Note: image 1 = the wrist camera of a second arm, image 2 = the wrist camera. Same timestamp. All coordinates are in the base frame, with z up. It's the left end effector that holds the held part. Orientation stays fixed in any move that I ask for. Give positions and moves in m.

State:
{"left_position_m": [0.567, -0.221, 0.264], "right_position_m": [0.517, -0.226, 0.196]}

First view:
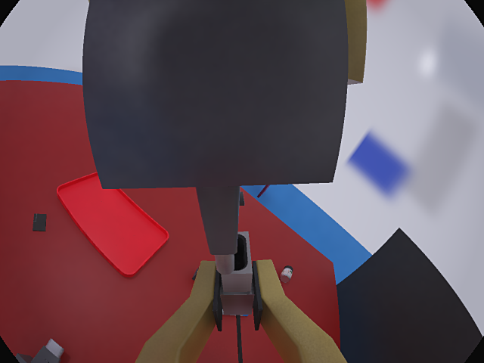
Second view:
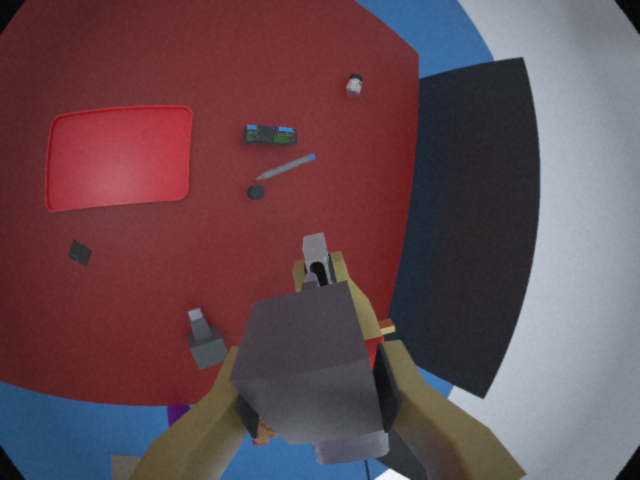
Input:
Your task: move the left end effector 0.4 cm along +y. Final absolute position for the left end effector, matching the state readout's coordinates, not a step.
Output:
[0.567, -0.217, 0.264]
